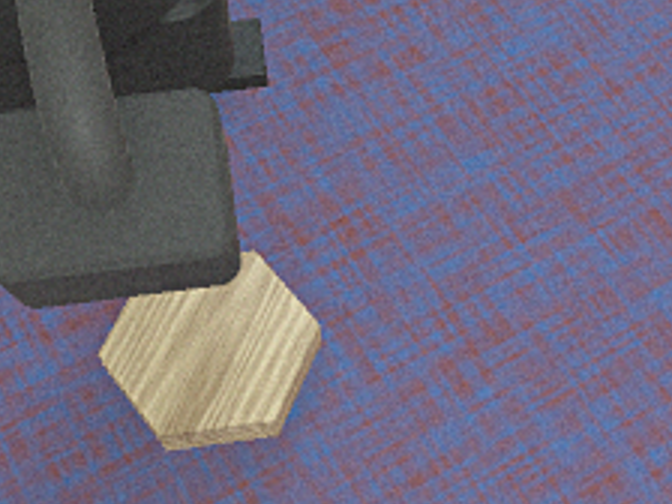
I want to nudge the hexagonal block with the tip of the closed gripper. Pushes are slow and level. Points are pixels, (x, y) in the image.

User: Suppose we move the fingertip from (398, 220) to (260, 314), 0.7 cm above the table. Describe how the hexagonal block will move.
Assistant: It slides along with almost no turn.
